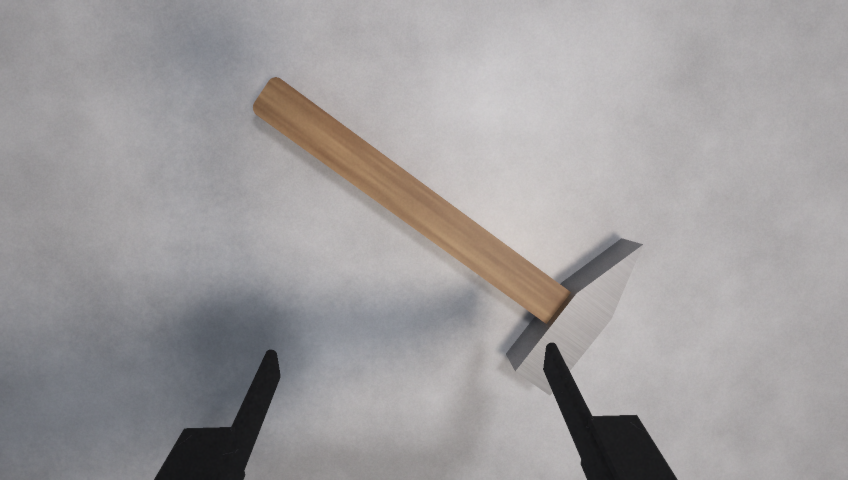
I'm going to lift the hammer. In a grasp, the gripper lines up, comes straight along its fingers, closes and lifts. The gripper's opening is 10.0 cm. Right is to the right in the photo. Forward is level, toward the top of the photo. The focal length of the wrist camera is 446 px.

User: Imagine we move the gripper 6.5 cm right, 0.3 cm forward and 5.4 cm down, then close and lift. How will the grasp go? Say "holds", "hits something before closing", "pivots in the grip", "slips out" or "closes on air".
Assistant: holds

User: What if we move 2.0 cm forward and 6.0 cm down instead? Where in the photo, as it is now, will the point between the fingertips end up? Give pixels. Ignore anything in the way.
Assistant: (411, 273)

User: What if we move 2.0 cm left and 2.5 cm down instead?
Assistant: (365, 338)
